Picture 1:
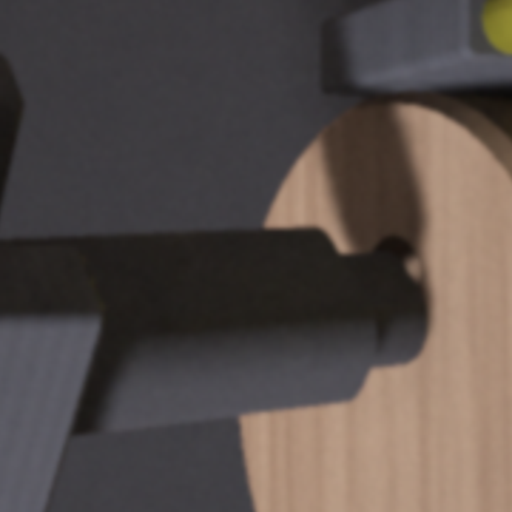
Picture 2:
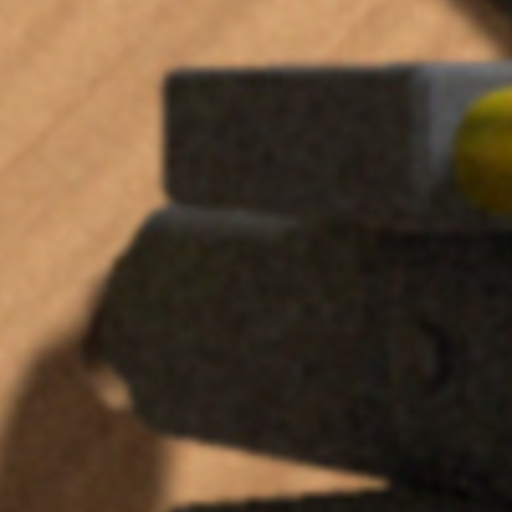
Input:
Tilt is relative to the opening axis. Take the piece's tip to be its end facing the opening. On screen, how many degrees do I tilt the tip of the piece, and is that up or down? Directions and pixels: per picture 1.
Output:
3°, down
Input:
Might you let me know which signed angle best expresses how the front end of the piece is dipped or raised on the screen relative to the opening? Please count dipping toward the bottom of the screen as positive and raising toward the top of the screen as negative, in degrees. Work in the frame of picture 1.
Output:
-3°
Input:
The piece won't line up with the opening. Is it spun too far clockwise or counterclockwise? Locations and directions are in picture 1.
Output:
It's spun 46° too far counterclockwise.
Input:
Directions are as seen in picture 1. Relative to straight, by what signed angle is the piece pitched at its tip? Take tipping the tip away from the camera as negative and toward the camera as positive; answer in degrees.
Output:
+3°
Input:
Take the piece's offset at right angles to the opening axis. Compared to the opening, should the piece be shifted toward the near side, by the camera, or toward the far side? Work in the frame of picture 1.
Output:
Toward the far side, 1.3 mm.
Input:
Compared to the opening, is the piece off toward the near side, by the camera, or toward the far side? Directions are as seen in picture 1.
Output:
Toward the near side, 1.3 mm.
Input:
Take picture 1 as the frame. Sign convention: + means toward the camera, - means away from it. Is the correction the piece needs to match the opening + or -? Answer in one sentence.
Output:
The correction is -.
